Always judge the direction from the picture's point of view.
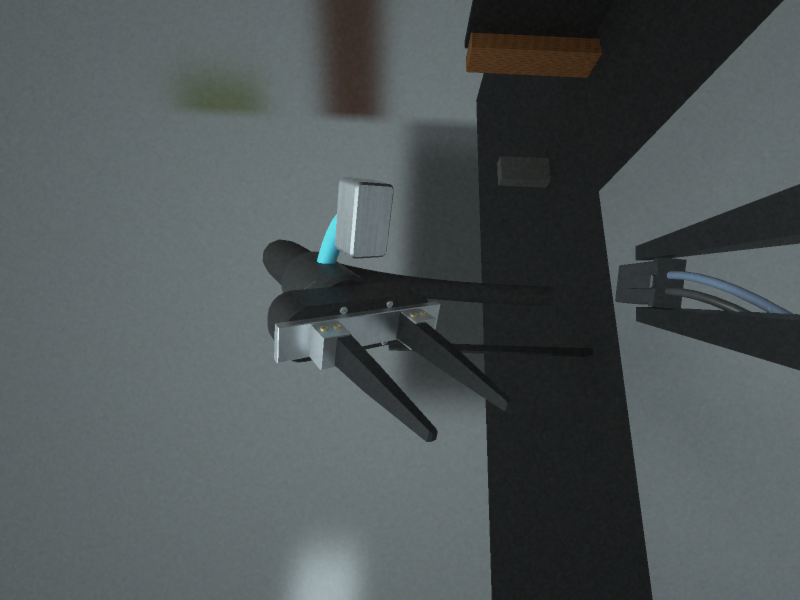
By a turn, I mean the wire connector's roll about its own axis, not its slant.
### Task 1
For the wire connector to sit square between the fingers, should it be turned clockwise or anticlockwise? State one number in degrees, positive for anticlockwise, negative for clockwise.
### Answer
7
